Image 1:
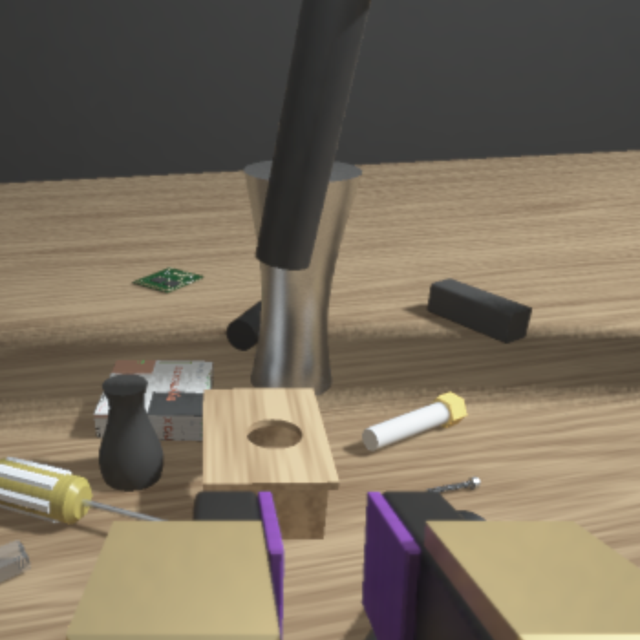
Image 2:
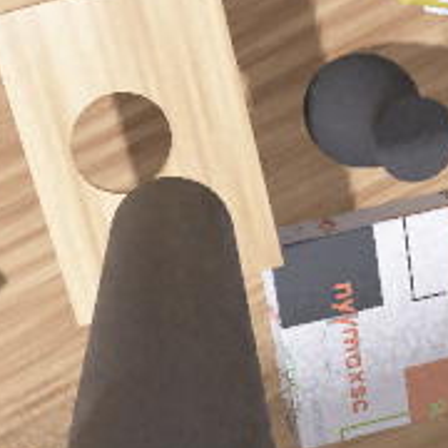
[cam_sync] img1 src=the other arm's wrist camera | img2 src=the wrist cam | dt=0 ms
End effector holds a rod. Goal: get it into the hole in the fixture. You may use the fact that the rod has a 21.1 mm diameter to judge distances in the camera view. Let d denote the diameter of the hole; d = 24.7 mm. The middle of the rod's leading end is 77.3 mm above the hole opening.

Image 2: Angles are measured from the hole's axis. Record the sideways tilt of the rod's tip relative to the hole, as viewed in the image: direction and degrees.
Right, 9.0°
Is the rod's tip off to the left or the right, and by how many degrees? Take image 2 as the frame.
The right, 9.0°
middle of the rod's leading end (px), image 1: (282, 259)
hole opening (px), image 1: (274, 433)
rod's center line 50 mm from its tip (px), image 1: (311, 117)
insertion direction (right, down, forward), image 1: [0.00, 0.86, 0.51]
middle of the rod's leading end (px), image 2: (172, 237)
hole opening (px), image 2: (122, 143)
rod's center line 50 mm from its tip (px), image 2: (171, 355)
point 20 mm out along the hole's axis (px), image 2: (132, 162)
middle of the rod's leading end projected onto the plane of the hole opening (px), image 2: (121, 143)
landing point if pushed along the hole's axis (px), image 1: (274, 433)
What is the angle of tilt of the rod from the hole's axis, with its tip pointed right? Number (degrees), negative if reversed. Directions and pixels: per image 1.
-9.0
